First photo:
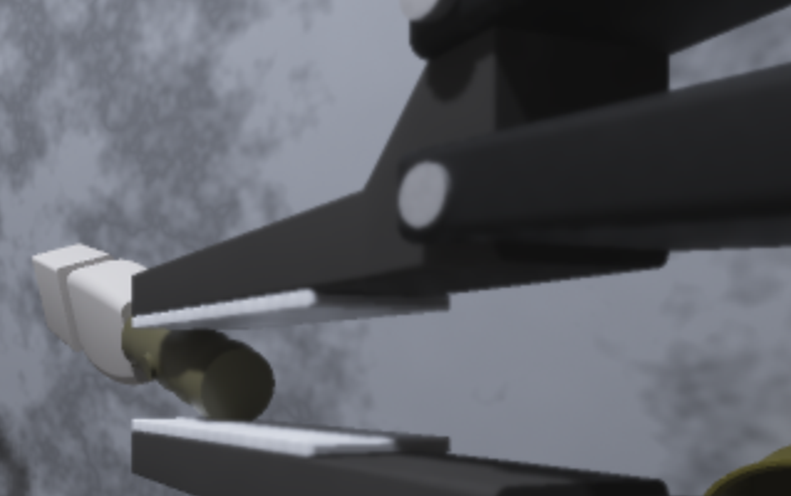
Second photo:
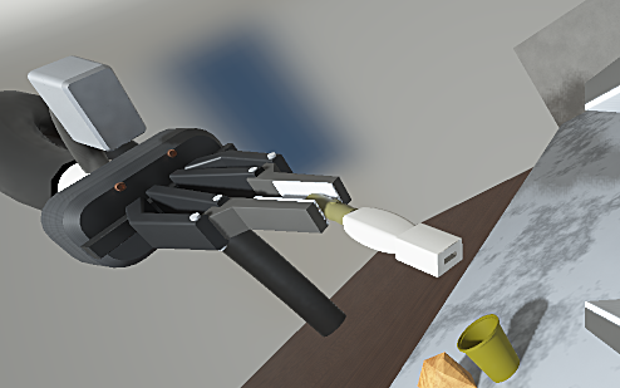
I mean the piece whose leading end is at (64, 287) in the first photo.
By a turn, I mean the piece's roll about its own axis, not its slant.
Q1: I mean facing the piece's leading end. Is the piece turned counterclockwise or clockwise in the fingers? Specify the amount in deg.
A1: 16° clockwise
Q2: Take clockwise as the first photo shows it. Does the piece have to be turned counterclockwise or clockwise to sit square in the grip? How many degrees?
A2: 16° clockwise
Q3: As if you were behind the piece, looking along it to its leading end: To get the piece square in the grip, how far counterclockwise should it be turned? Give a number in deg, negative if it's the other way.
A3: -16
